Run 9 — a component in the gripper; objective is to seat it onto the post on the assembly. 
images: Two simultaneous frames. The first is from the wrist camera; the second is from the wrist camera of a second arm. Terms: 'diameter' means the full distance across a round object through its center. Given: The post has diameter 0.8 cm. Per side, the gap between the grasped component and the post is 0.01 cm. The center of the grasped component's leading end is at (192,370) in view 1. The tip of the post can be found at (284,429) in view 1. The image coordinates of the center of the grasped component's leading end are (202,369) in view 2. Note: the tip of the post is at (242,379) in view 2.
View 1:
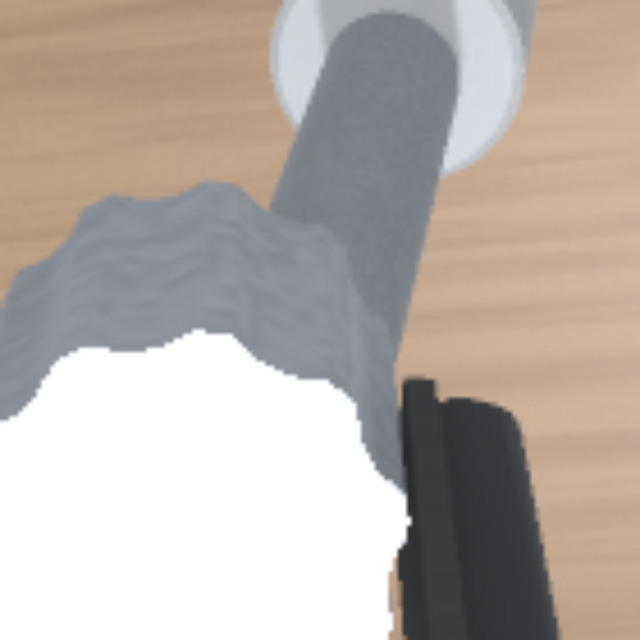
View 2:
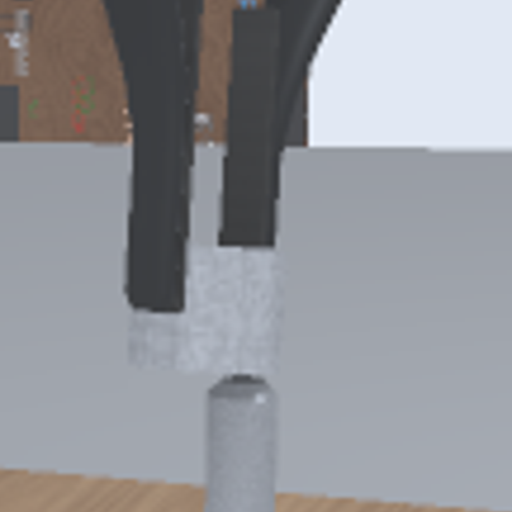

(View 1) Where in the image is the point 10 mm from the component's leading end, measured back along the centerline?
(182,493)
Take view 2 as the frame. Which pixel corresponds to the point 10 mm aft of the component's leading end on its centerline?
(208,280)
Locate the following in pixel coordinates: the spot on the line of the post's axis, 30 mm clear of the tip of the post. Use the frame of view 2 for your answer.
(248,113)
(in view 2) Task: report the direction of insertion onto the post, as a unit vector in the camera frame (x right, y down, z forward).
[0.00, 0.98, 0.20]
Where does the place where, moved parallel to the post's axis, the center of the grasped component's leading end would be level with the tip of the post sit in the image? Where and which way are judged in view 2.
(202,382)
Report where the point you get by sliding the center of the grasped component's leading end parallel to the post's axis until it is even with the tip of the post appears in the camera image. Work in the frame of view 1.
(198,352)
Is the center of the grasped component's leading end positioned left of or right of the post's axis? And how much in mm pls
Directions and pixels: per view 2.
4.5 mm left
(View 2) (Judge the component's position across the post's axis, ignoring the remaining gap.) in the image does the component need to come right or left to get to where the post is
right
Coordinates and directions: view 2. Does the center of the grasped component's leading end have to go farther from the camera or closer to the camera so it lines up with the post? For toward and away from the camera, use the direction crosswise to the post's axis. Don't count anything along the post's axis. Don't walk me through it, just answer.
farther
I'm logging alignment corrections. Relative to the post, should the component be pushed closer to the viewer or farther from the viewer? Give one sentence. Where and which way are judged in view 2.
It should be pushed farther from the viewer.
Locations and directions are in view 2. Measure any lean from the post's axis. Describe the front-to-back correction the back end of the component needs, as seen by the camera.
Leaning toward the camera
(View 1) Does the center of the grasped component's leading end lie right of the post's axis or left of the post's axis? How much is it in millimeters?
4.5 mm left
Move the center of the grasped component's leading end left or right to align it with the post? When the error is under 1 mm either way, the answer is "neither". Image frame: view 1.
right
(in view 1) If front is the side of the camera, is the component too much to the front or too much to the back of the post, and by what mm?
Too much to the front, 2.0 mm.
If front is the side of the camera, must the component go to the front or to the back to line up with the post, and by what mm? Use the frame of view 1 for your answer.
To the back, 2.0 mm.
